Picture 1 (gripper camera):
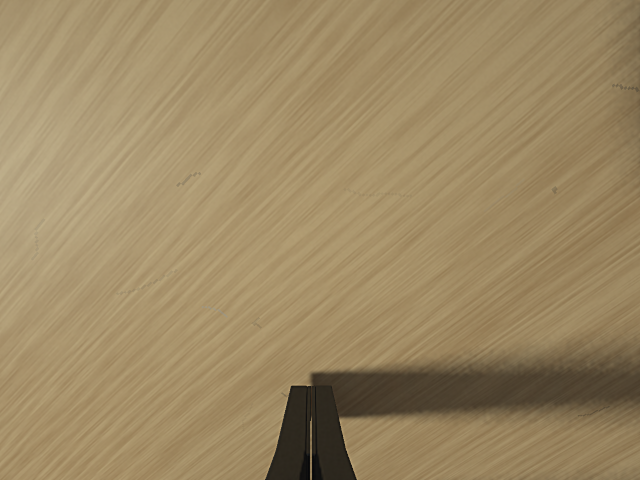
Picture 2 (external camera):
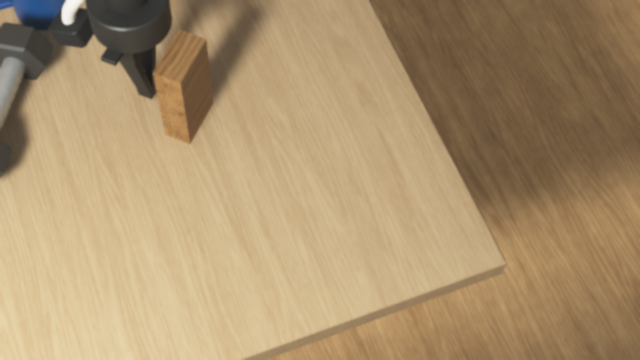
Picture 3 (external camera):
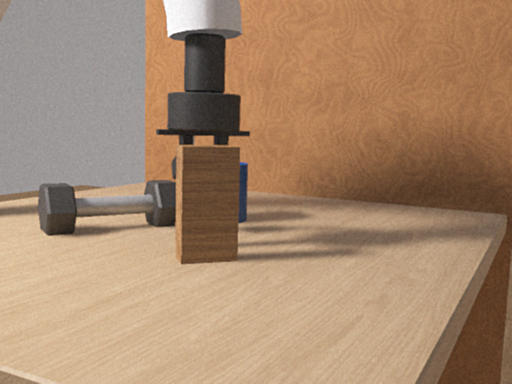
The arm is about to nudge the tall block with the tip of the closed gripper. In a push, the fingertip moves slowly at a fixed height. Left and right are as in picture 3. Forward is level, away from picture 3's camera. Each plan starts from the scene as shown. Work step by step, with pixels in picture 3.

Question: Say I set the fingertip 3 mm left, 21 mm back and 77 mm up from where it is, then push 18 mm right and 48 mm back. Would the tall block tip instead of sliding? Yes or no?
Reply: Center of mass: (207, 203)
Path: (198, 175) to (212, 180)
The push is 82 mm up, and the edge of the base is 15 mm past the center of mass.
Tipping takes table friction over about 0.2, and most tables have more.
Answer: Yes

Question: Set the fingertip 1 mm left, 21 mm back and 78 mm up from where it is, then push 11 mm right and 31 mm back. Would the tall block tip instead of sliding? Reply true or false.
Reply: Center of mass: (207, 203)
Path: (200, 174) to (208, 177)
The push is 83 mm up, and the edge of the base is 15 mm past the center of mass.
Tipping takes table friction over about 0.2, and most tables have more.
Answer: true
